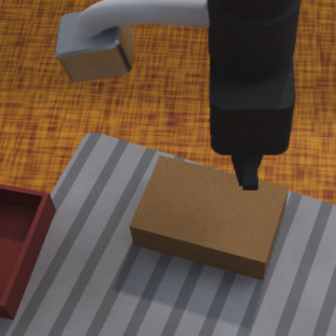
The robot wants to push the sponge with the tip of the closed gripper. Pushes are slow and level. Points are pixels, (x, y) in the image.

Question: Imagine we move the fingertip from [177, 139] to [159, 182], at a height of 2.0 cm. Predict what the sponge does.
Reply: It slides, and turns counterclockwise by about 20° (seen from above).
